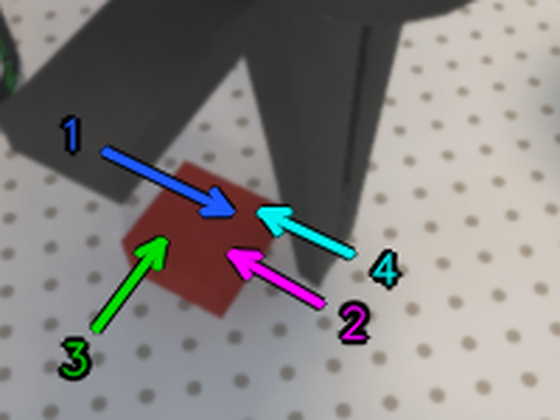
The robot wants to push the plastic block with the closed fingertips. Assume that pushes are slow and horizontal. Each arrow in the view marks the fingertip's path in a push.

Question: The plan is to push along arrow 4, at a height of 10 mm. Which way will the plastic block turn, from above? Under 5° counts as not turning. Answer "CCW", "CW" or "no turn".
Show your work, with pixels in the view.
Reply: The push goes from [350, 254] to [262, 212].
In the view, it goes mostly left.
The center of mass is at [202, 237]. Projected to the push's height, it's at [201, 233].
The push's line passes above the center of mass.
Pushing left, above the center of mass, turns it counterclockwise.
Answer: CCW
